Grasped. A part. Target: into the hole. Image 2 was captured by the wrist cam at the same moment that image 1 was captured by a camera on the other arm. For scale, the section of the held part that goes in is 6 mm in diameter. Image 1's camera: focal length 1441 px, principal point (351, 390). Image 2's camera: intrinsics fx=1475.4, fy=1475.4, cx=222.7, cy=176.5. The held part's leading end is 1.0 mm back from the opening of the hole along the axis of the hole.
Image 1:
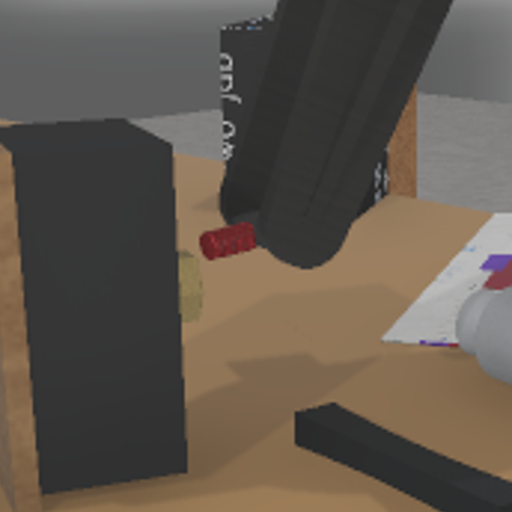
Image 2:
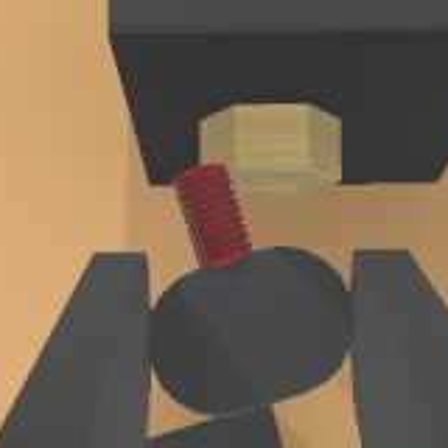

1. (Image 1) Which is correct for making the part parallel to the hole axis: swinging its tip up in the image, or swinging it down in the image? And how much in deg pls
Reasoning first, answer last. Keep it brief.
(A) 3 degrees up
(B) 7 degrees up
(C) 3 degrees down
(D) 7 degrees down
Tip at (207, 246)
10 mm back along its center line: (248, 236)
If it were straight, that would be at (255, 241)
The difference has a component of 6.6 px up in the image
At about 5.02 px/mm, that's 6.6 / 5.02 = 1.3 mm
Its rear end leans asin(1.3 / 10) = 7° that way, so its tip points down in the image
=> B
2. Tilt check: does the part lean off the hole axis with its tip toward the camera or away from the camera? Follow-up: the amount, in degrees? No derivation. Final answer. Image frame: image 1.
Toward, 16 degrees
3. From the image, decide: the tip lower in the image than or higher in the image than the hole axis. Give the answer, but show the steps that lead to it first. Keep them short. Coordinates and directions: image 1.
Tip at (207, 246), hole at (193, 284)
Gap along the axis ≈ 1.0 mm
Pushed straight in, it lands at (202, 246)
Its miss has a component of 36.7 px up in the image
Scale that way ≈ 5.02 px/mm
Offset = 36.7 / 5.02 = 7.3 mm
=> Higher
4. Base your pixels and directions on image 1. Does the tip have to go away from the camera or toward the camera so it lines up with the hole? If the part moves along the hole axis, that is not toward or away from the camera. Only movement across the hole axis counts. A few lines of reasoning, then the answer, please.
Image 1: tip at (207, 246), hole at (193, 284)
Image 2: tip at (198, 174), hole at (271, 183)
Let g be the gap along the axis, d the offset away from image 1's camera, and s the offset downward in image 1
s ≈ -7.3 mm
In image 1 it looks 3.6 mm out along the axis: 0.96 g - 0.27 d = 3.6
In image 2 it looks -7.4 mm across the axis (right is positive): 0.96 d - 0.27 s = -7.4
Solving: g = 1.0 mm, d = -9.8 mm
=> Away
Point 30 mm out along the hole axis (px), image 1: (331, 270)
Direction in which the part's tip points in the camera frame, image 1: [-0.77, 0.27, -0.58]
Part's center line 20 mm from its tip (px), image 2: (259, 359)
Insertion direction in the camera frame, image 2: [-0.01, -0.98, 0.21]
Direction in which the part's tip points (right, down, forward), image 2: [-0.31, -0.92, 0.26]
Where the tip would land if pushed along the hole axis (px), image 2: (198, 165)
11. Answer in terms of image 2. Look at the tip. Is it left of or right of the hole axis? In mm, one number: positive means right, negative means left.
-7.6
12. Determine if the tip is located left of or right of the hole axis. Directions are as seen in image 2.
Left
